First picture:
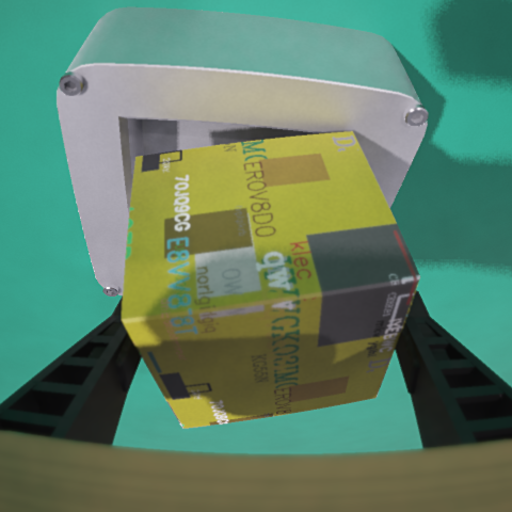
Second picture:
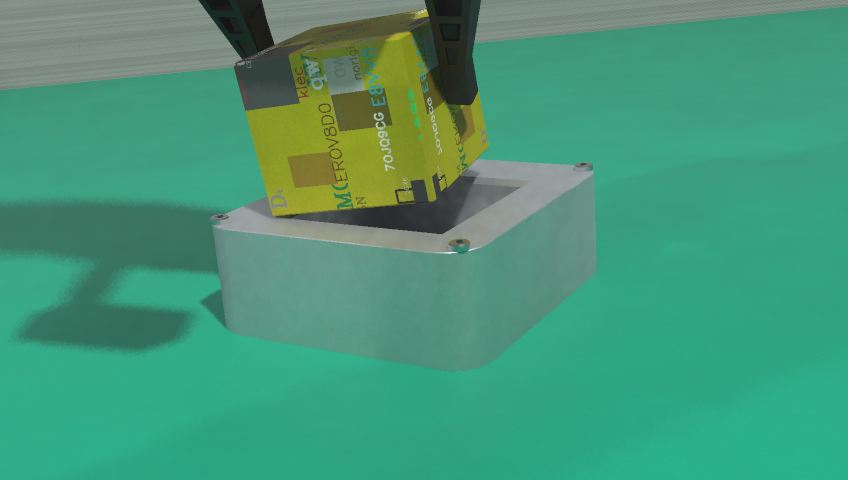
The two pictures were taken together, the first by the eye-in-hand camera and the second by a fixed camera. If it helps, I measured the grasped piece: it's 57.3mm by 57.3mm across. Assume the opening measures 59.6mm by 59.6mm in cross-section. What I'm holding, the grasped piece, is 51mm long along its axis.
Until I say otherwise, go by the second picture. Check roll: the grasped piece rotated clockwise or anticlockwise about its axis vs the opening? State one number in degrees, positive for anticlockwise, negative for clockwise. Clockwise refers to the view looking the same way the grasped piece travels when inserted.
10
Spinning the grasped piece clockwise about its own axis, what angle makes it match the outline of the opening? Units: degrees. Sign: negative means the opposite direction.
10
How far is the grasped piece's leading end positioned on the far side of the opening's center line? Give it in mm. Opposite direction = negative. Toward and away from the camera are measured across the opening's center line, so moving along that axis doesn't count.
2.6
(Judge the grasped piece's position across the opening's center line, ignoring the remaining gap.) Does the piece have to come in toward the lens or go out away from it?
in
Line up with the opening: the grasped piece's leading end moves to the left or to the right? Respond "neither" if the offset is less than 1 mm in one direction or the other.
right
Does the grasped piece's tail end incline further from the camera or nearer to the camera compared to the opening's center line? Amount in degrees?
1° nearer
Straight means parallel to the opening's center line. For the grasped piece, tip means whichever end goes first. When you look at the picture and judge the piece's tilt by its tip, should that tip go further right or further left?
The tip should go further left.
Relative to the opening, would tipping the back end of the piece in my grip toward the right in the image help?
Yes
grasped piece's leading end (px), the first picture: (251, 219)
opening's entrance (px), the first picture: (228, 206)
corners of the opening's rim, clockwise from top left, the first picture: (126, 122), (345, 140), (303, 268), (140, 258)
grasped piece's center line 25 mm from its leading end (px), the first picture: (262, 284)
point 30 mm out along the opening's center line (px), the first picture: (225, 287)
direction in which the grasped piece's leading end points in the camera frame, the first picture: [-0.18, -0.74, 0.64]
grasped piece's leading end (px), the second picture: (385, 181)
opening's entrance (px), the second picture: (406, 198)
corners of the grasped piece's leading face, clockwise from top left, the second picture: (273, 216), (344, 163), (489, 147), (434, 202)
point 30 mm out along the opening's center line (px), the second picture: (399, 111)
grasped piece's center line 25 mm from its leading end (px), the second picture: (369, 109)
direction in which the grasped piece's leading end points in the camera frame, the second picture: [0.20, 0.93, 0.31]
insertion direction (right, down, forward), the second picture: [0.07, 0.95, 0.30]
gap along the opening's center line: 6.0 mm
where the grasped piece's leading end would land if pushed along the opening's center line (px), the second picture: (386, 198)
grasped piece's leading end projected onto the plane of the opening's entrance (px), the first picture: (251, 204)
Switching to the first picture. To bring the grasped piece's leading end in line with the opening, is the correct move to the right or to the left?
left
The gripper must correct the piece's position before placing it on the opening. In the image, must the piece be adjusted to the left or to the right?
To the left
